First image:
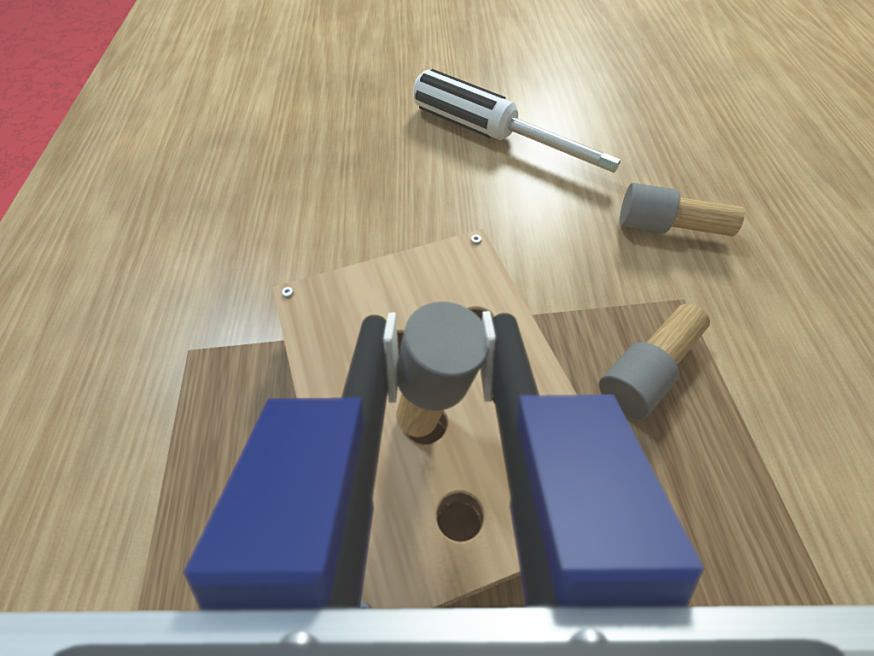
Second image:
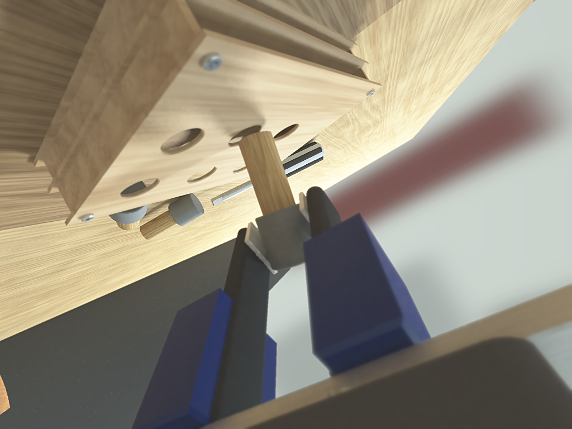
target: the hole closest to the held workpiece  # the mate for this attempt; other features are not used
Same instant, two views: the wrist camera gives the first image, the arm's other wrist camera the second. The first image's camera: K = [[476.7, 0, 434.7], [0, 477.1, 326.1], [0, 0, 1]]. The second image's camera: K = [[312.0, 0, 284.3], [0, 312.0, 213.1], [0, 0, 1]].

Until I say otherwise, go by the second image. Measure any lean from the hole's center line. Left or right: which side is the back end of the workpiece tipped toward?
Left
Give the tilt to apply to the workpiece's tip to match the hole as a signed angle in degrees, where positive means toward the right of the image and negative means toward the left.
-11°
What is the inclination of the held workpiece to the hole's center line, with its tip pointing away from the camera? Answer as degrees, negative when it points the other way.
-3
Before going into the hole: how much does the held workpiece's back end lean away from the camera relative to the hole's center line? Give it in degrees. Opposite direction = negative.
3
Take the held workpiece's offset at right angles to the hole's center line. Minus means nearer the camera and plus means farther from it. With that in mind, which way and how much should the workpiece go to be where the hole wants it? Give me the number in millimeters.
-0.7 mm
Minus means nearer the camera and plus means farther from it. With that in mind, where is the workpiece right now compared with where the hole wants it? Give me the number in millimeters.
+0.7 mm
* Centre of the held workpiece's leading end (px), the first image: [417, 416]
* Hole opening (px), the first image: [425, 423]
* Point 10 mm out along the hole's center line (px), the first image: [425, 411]
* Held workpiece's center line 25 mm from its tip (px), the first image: [429, 384]
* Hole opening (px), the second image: [244, 136]
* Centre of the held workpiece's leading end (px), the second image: [254, 138]
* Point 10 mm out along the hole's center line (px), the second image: [256, 157]
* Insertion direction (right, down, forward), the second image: [-0.49, -0.87, 0.04]
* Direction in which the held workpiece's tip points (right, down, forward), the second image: [-0.33, -0.95, -0.01]
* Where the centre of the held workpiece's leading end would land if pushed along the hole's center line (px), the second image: [251, 133]
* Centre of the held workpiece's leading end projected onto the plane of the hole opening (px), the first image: [417, 419]
